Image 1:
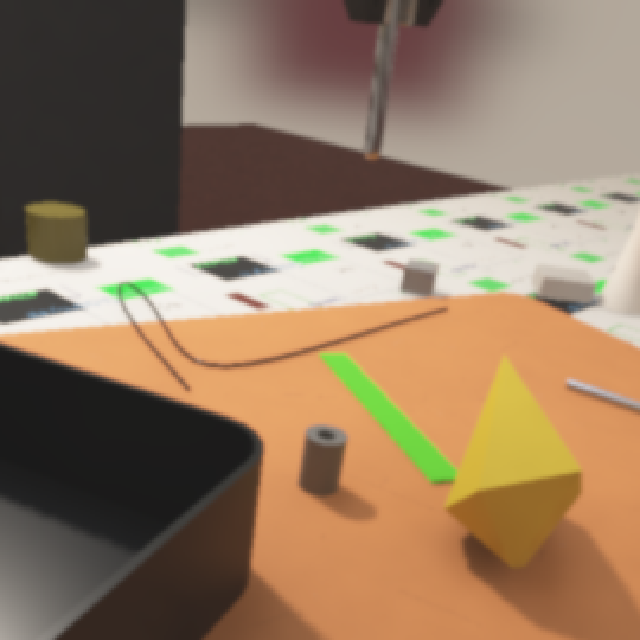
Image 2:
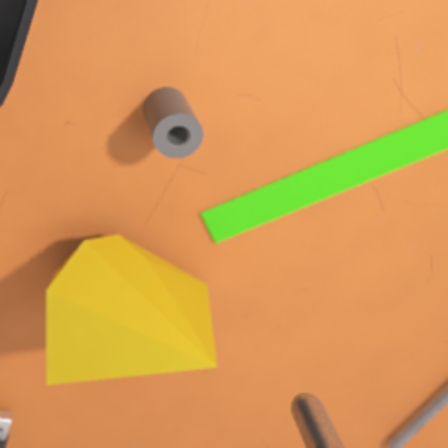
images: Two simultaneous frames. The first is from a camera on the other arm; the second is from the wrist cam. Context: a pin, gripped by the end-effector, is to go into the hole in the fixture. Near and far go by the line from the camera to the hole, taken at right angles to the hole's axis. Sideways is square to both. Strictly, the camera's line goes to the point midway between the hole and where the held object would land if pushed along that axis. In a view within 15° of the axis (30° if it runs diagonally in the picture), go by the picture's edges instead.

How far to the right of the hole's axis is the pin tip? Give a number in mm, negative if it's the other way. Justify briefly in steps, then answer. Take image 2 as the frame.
Tip at (301, 397), hole at (178, 136)
Gap along the axis ≈ 89.1 mm
Pushed straight in, it lands at (180, 135)
Its miss has a component of 3.0 px to the right
Scale that way ≈ 3.24 px/mm
Offset = 3.0 / 3.24 = 0.9 mm
So: 0.9
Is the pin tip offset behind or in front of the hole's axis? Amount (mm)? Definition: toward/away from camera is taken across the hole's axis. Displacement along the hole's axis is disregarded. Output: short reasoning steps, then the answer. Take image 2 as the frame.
Image 2: tip at (301, 397), hole at (178, 136)
Image 1: tip at (371, 159), hole at (326, 434)
Let g be the gap along the axis, d the offset away from image 2's camera, and s the offset to the right in image 2
s ≈ 0.9 mm
In image 2 it looks 45.0 mm out along the axis: 0.51 g + 0.86 d = 45.0
In image 1 it looks 80.2 mm out along the axis: 0.9 g + 0.18 d + 0.4 s = 80.2
Solving: g = 88.8 mm, d = -0.3 mm
So: 0.3 mm in front
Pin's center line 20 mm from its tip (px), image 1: (382, 78)
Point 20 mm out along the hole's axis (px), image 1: (335, 382)
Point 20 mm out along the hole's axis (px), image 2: (193, 170)
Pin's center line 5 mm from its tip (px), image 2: (315, 426)
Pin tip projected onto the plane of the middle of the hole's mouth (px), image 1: (325, 433)
